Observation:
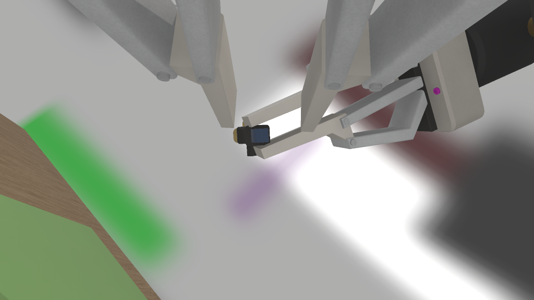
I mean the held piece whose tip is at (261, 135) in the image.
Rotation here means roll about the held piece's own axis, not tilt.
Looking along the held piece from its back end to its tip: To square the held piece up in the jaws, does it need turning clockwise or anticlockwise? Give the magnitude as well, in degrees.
clockwise, 19 deg
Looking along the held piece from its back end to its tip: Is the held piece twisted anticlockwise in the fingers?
yes
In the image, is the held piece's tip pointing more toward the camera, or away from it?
toward
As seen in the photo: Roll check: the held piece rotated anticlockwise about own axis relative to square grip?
no
